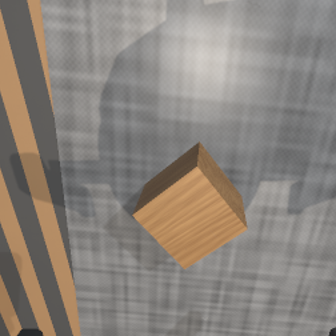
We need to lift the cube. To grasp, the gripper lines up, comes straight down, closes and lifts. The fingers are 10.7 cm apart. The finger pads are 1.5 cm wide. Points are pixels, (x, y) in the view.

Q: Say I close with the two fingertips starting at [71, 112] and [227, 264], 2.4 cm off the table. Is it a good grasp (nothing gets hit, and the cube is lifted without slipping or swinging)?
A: Yes.
